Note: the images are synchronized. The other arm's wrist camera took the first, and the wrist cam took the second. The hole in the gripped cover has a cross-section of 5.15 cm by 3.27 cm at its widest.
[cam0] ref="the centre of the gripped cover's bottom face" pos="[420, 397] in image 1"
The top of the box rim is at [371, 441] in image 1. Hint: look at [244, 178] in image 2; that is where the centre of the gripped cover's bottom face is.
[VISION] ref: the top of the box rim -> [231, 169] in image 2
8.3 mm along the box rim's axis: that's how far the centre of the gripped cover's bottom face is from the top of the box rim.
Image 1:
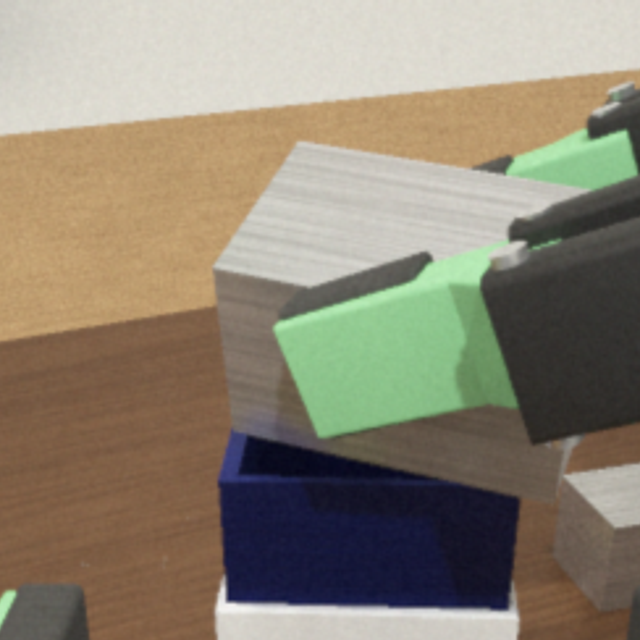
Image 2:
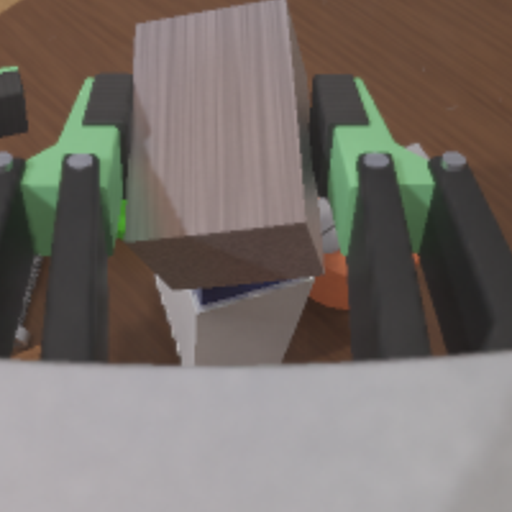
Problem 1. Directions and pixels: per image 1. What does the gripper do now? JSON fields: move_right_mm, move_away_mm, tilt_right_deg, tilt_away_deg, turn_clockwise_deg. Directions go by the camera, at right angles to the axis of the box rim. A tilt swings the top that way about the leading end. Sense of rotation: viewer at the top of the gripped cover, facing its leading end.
{"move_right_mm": -8.3, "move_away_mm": -0.2, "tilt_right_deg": 1, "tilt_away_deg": 17, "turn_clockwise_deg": -17}
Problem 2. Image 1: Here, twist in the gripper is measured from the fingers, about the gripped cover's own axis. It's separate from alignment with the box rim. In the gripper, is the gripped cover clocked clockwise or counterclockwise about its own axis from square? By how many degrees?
Counterclockwise, 0.5°
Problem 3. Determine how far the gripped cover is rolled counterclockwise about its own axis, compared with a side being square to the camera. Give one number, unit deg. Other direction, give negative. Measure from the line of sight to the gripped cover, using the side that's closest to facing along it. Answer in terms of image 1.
-15.3
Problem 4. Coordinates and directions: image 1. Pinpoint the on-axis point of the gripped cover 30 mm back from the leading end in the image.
[427, 244]
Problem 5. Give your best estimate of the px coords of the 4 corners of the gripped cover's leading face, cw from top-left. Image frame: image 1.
[307, 305], [600, 364], [553, 506], [233, 432]
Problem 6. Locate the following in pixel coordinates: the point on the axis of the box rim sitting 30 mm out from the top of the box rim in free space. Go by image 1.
[374, 270]
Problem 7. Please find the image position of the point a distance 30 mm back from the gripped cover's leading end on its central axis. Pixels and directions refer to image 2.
[213, 116]
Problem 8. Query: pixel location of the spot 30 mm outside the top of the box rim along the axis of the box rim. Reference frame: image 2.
[238, 99]
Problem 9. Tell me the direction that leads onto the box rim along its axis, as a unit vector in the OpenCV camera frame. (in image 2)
[-0.02, 0.60, 0.80]
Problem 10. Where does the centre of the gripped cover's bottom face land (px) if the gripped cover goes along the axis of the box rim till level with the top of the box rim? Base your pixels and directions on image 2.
[241, 195]
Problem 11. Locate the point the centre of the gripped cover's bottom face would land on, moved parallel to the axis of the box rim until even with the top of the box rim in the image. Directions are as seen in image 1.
[418, 441]
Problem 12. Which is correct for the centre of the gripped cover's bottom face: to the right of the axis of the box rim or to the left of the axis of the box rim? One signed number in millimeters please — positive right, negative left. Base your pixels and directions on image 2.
3.5
